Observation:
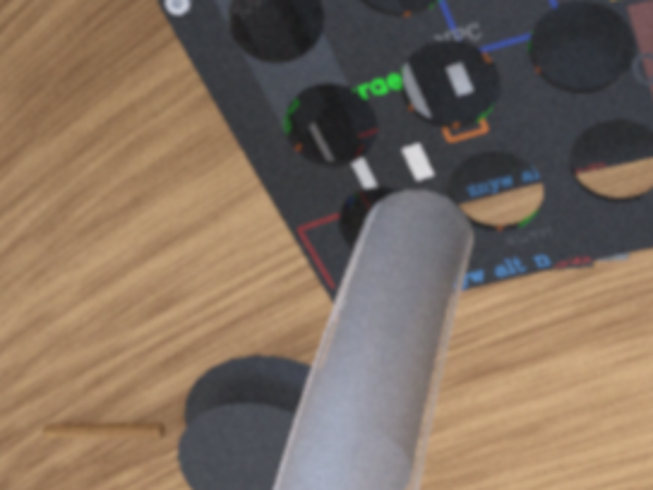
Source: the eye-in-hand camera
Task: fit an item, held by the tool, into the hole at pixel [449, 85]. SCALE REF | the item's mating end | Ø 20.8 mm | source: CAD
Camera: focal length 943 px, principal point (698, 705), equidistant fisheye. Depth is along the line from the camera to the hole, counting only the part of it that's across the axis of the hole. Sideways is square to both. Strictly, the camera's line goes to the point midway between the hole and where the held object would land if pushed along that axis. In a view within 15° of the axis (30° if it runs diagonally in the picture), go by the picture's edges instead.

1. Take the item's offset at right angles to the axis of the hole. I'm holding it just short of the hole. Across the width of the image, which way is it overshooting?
To the right.
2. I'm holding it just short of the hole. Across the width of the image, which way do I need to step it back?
To the left.
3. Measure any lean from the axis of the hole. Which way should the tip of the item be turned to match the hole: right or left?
Right
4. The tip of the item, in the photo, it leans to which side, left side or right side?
left
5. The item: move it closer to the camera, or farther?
Closer
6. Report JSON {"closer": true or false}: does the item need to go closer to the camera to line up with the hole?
{"closer": true}
